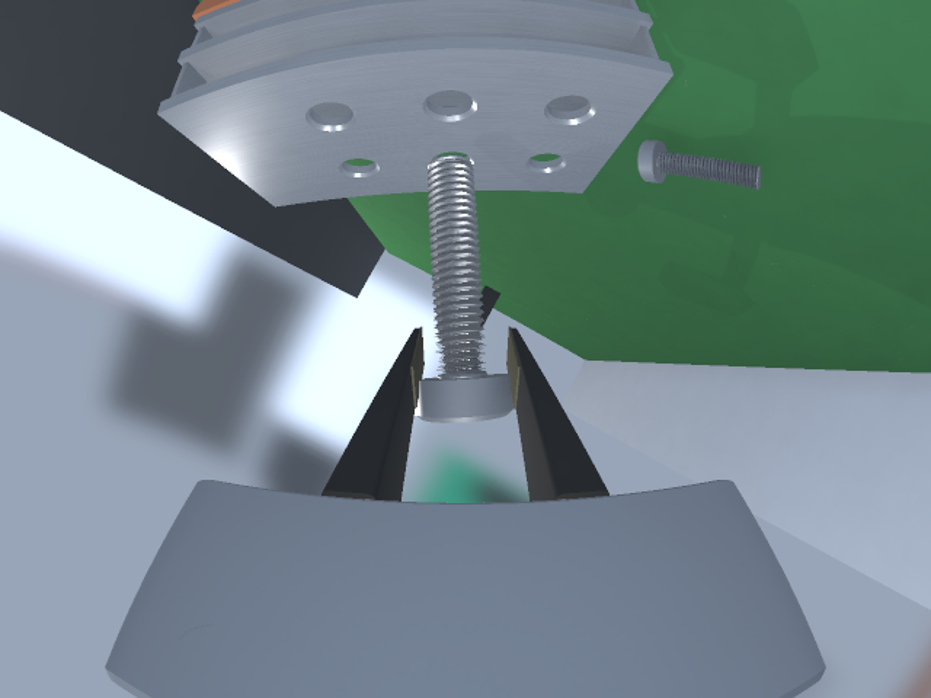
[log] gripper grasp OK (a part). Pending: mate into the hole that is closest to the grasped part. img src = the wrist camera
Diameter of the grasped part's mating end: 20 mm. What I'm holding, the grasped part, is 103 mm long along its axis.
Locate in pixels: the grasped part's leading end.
(450, 165)
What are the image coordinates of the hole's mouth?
(449, 106)
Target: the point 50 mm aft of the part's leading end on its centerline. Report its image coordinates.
(456, 277)
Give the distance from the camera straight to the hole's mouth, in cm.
18.3 cm
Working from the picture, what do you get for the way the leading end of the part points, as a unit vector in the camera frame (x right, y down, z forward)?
[-0.06, -1.00, 0.04]
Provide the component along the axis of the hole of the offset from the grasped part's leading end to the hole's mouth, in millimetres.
32 mm
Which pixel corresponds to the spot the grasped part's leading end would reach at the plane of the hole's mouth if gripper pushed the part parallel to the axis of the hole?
(449, 107)
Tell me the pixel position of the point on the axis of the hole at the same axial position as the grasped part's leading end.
(450, 165)
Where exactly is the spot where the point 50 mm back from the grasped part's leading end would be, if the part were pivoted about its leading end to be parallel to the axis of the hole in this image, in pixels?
(452, 278)
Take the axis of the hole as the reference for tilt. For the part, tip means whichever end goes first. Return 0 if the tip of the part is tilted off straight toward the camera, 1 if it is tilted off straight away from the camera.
1
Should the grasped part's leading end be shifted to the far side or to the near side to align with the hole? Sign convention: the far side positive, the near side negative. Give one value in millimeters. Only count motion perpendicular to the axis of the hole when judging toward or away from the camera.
0
